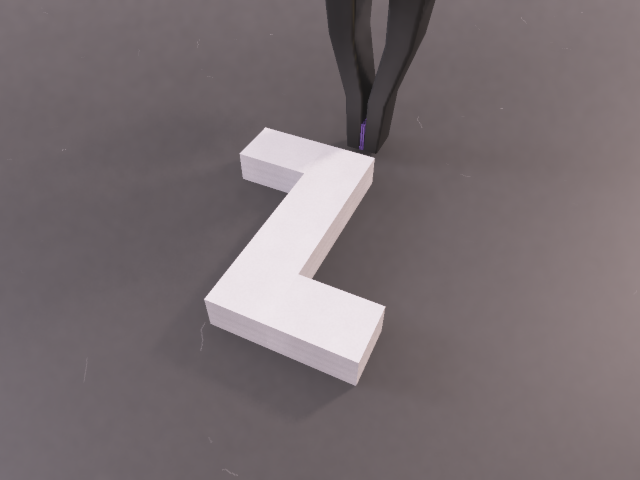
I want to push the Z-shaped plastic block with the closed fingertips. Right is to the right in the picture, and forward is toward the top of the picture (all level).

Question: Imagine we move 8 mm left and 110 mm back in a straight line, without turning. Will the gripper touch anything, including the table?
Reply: Yes
